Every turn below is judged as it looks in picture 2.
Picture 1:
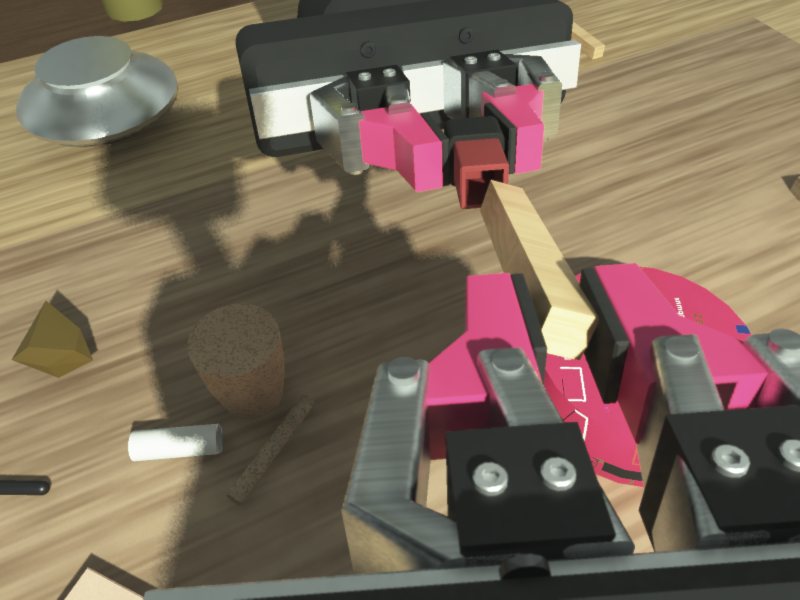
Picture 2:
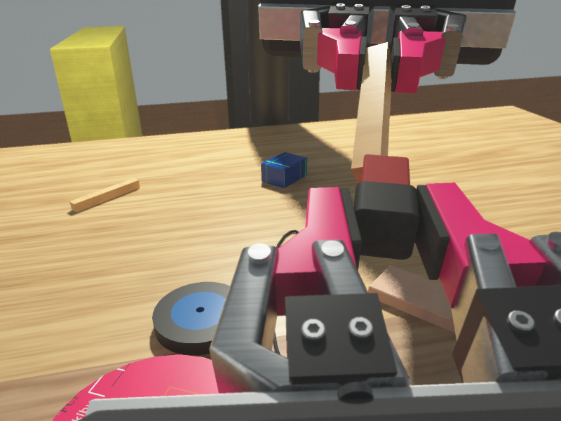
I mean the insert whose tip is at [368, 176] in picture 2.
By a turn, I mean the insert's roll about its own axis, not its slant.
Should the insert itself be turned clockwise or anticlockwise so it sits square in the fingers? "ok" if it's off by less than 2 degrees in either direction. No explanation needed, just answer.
Clockwise
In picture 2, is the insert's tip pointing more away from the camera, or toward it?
Toward
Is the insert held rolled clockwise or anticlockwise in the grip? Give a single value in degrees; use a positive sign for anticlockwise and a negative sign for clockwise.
+19.3
